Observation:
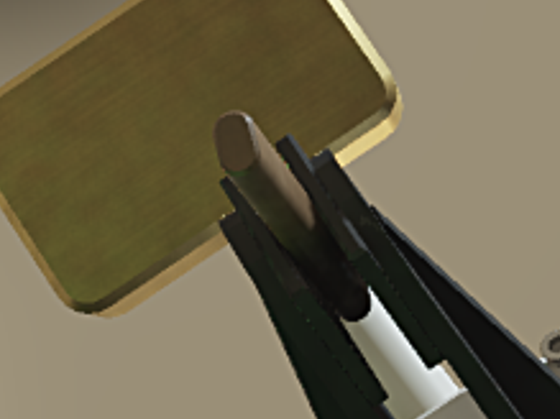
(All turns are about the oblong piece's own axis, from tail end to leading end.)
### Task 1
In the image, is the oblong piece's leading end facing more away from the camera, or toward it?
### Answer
toward
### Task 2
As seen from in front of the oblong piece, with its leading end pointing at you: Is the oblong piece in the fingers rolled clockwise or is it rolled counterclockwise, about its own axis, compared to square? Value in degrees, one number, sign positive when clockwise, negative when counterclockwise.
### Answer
17
